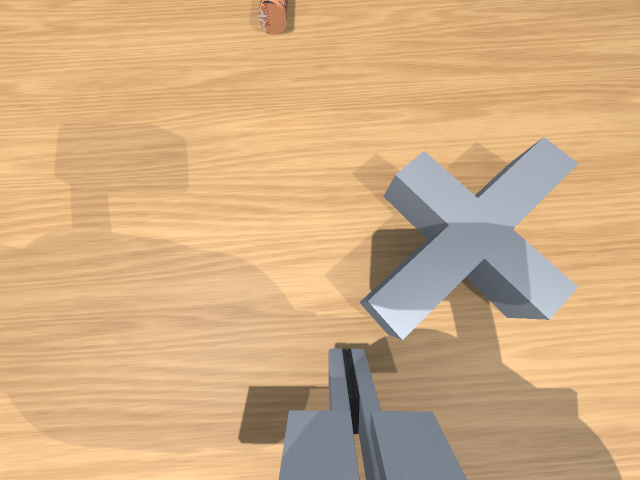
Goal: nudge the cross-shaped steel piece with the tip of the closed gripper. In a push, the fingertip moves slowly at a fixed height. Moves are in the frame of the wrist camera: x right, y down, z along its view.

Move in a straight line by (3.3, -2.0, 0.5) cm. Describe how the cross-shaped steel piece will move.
It slides, and turns counterclockwise by about 10° (seen from above).

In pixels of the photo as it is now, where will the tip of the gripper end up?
(424, 310)

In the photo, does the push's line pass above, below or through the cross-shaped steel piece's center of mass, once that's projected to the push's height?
Below it
